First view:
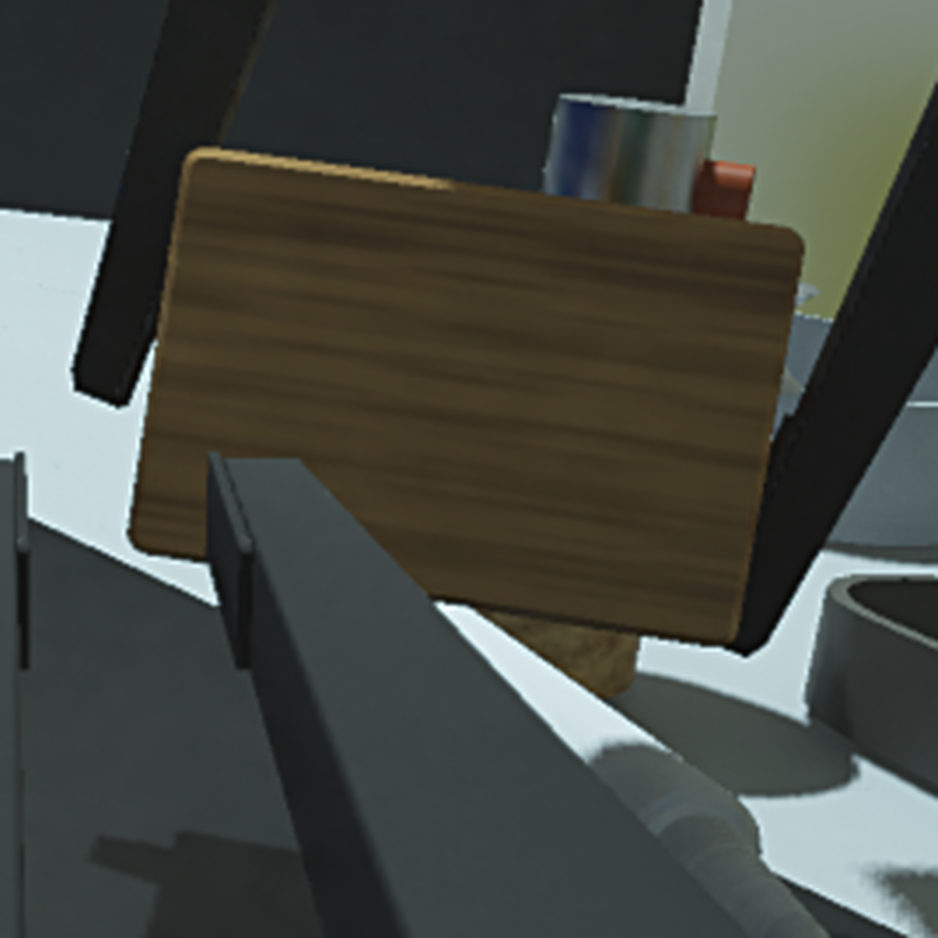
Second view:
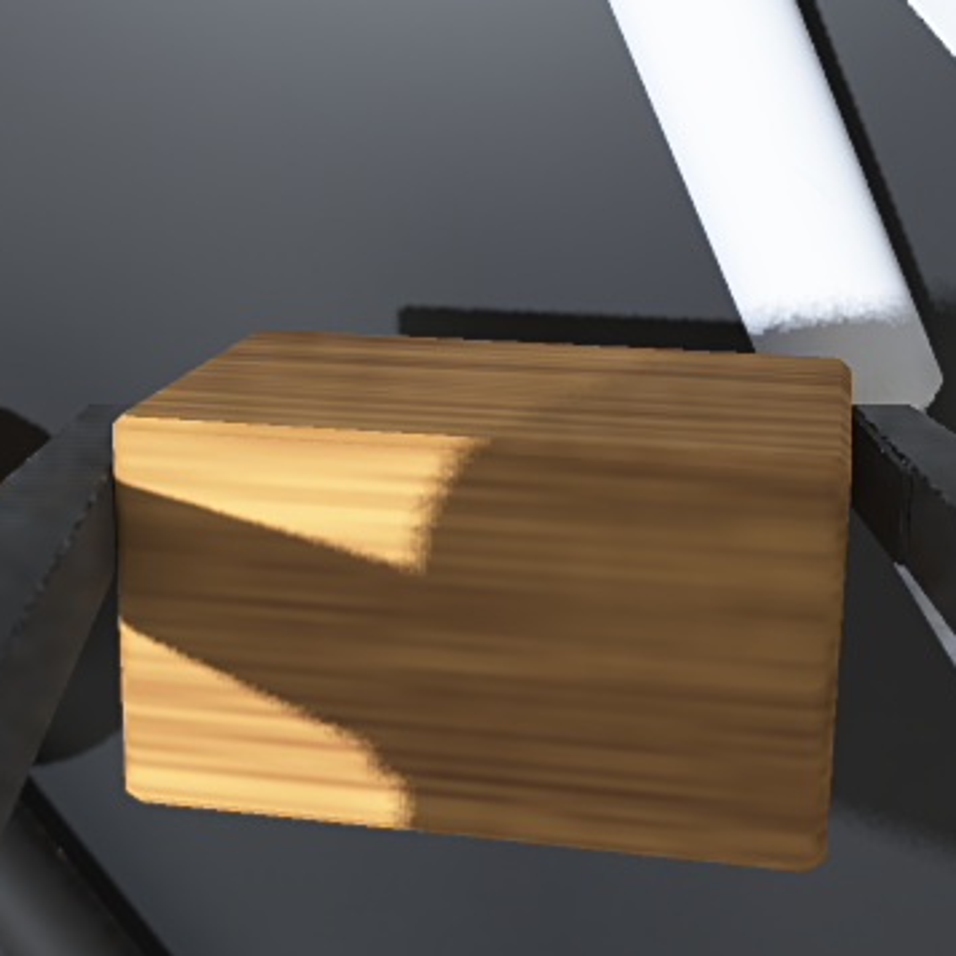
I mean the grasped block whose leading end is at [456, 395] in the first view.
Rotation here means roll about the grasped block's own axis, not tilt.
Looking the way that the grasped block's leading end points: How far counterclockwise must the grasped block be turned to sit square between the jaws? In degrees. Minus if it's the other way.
12.8
